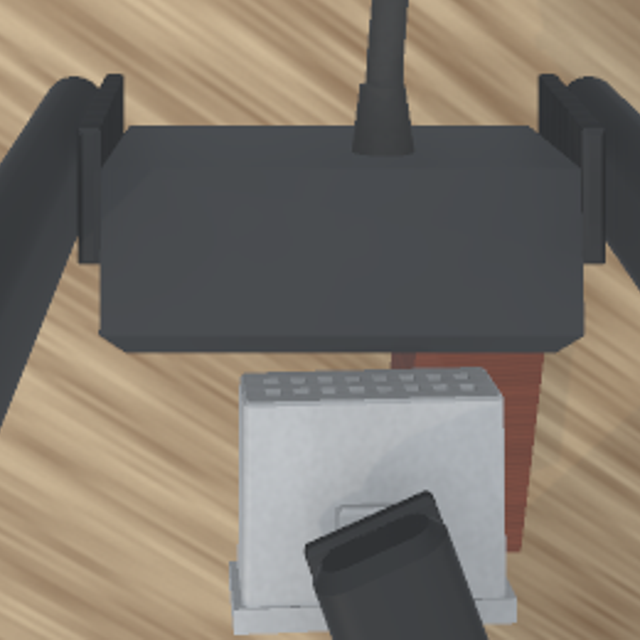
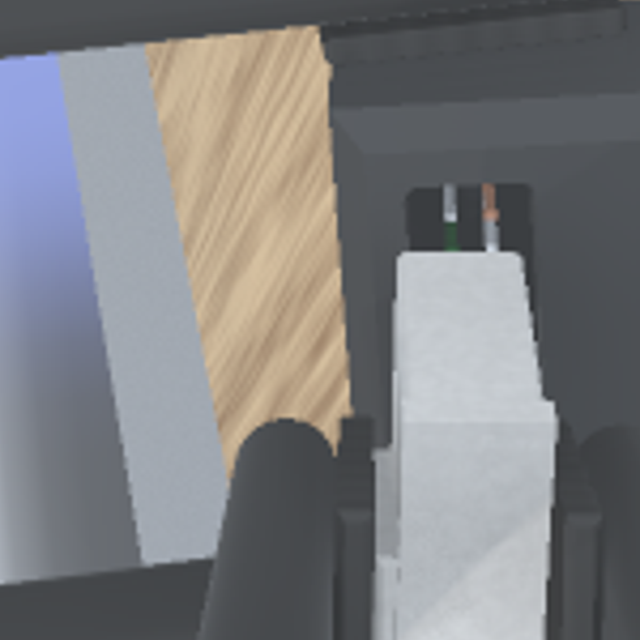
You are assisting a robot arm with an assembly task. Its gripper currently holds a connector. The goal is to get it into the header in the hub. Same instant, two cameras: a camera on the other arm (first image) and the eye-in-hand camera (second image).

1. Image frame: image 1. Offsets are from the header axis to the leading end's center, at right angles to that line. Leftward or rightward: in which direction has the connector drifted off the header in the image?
Leftward
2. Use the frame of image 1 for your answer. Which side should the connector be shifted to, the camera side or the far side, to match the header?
The far side, 2 mm.
